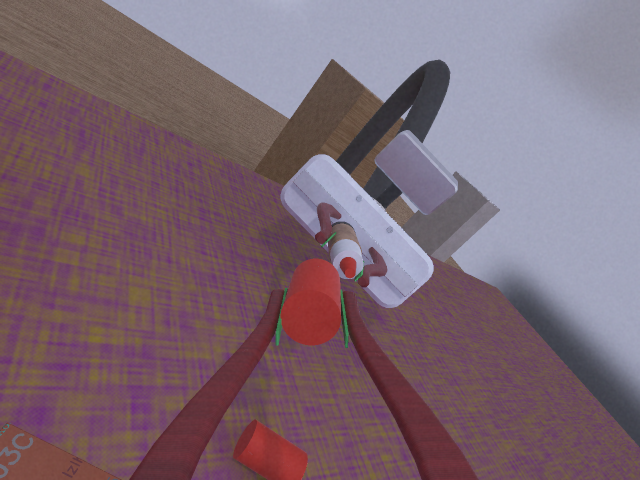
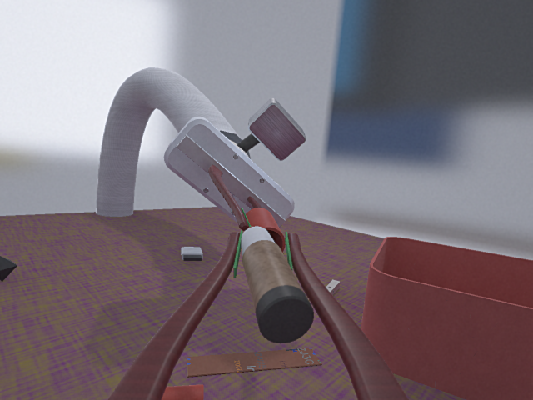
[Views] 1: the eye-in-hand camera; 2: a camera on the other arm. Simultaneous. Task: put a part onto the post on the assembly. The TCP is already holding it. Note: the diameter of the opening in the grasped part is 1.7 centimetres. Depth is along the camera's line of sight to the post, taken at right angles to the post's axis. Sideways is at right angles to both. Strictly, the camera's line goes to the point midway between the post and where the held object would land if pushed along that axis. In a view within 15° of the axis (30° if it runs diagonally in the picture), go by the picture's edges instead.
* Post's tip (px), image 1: (350, 273)
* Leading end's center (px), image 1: (316, 281)
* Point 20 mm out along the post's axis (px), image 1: (354, 291)
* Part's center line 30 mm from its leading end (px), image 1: (311, 313)
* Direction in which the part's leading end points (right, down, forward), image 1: [0.05, -0.26, 0.96]
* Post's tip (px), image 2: (251, 230)
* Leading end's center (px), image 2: (267, 244)
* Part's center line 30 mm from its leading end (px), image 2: (259, 224)
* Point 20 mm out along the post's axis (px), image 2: (245, 216)
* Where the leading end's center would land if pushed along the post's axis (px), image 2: (269, 249)
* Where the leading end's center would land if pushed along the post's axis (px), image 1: (316, 276)
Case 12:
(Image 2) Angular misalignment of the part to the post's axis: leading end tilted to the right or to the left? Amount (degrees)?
Left, 1°
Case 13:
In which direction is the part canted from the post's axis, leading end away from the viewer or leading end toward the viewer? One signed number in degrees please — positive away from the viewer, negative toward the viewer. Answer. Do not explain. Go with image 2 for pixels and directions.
-2
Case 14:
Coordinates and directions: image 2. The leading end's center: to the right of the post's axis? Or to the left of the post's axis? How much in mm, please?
Right, 4.5 mm
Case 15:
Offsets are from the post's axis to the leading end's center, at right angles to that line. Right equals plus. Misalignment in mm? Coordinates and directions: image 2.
4.5 mm
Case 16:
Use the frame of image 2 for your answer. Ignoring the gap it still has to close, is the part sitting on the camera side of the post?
No
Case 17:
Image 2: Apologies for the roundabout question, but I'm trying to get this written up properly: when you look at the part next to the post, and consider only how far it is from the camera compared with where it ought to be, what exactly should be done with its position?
Move it closer to the camera
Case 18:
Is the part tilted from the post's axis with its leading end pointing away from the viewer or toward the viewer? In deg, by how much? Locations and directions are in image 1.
Away, 1°
